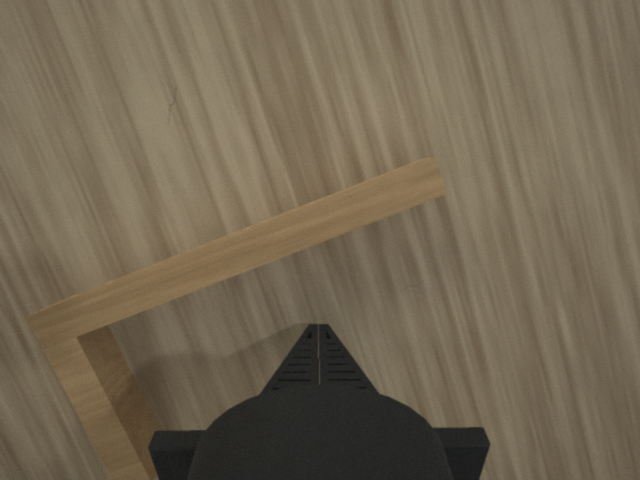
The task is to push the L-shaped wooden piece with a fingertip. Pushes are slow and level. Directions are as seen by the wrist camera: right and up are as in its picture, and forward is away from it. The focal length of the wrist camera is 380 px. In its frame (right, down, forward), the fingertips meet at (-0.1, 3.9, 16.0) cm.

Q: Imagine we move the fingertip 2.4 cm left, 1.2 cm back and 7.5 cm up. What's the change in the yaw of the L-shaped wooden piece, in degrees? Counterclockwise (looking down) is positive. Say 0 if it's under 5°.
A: 27

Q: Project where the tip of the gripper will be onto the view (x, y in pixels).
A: (258, 145)

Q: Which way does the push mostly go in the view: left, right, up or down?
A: up

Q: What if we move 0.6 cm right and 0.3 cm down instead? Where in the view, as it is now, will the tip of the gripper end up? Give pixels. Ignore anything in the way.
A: (332, 337)
